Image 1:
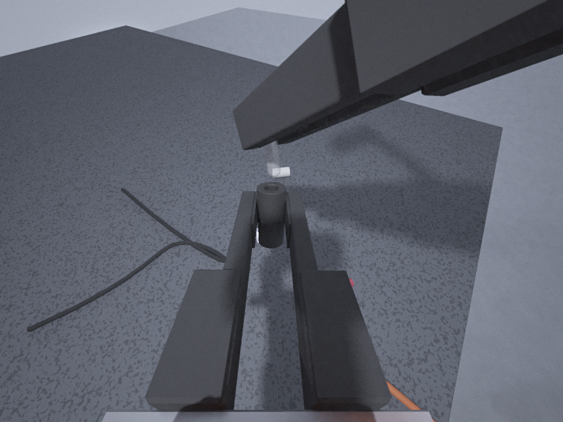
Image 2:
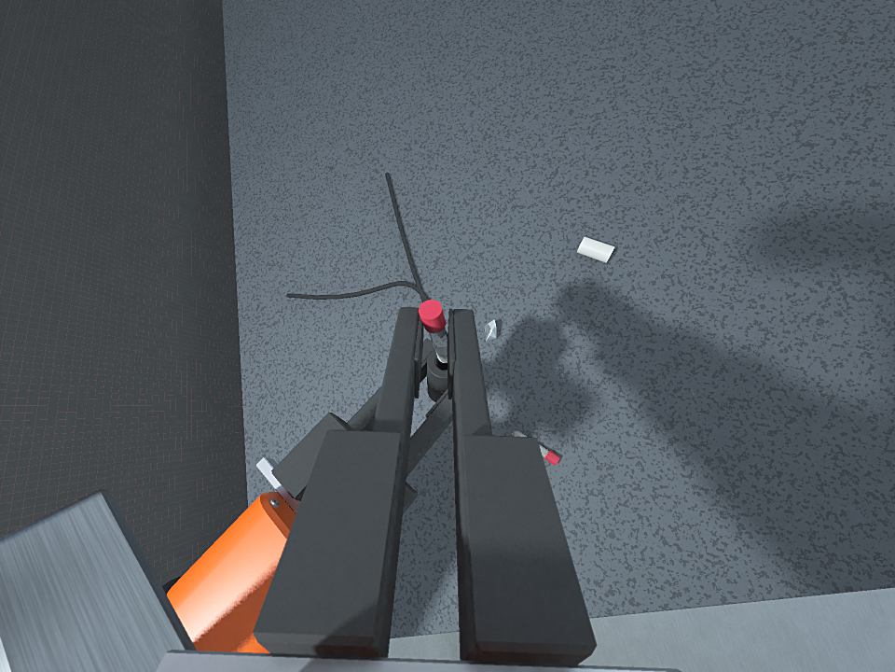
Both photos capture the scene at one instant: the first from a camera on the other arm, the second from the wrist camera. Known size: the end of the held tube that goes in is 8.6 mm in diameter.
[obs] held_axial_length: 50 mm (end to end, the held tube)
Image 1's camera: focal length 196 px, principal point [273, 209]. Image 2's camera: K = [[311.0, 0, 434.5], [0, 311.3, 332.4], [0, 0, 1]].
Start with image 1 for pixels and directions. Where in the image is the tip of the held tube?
[274, 176]
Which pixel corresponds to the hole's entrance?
[271, 187]
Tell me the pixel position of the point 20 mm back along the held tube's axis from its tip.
[270, 146]
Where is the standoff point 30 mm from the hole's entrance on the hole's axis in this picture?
[272, 142]
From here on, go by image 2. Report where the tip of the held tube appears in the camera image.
[446, 358]
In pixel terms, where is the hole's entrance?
[444, 361]
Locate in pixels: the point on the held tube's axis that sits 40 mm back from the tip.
[434, 321]
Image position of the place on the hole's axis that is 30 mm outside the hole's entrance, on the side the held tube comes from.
[446, 335]
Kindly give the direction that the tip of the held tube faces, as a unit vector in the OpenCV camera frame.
[0.17, 0.50, 0.85]
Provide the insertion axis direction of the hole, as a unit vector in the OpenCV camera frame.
[-0.02, 0.52, 0.86]
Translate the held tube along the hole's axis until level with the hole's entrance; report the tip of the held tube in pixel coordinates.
[445, 365]
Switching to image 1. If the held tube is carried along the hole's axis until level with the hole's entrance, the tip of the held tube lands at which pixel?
[274, 188]
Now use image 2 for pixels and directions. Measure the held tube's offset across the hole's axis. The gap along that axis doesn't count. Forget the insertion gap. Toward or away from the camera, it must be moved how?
Away from the camera
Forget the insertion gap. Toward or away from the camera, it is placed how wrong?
Too much toward the camera
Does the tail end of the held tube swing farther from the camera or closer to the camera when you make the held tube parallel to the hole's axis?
Farther
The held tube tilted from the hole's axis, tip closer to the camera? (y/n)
No
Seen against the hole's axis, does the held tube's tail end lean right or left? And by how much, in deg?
Left, 11 degrees
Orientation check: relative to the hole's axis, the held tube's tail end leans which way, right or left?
Left
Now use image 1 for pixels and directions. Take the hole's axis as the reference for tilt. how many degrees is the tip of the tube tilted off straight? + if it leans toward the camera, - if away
-8°
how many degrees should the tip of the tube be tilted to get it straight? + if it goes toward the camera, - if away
+8°
